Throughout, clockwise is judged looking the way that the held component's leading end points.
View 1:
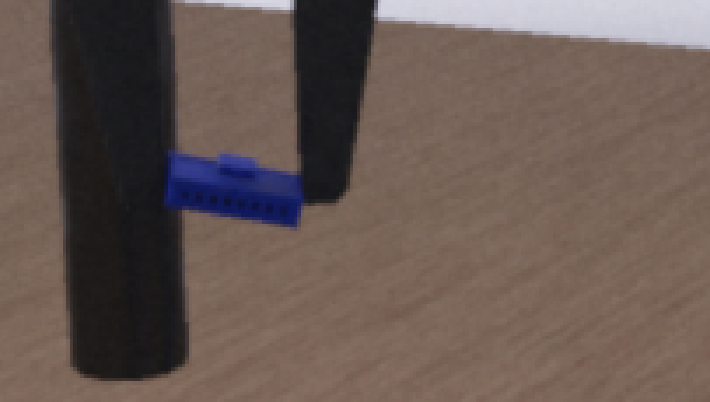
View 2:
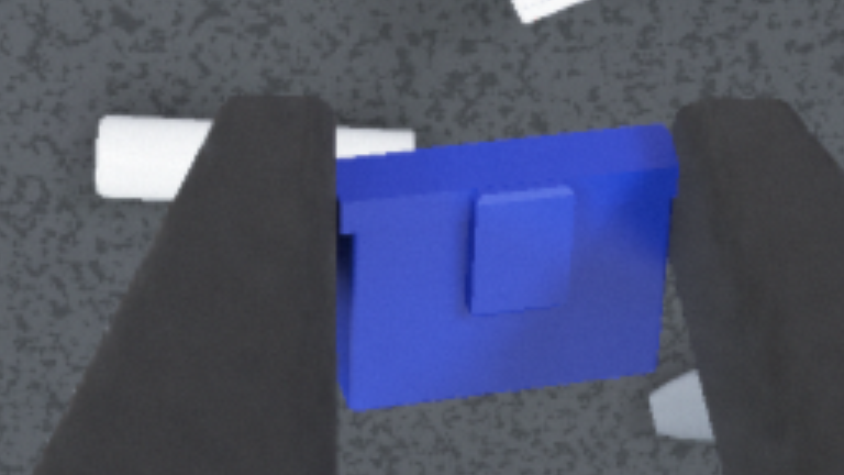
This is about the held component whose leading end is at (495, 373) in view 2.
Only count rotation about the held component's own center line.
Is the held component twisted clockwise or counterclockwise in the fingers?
counterclockwise
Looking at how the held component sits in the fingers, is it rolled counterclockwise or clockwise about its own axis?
counterclockwise
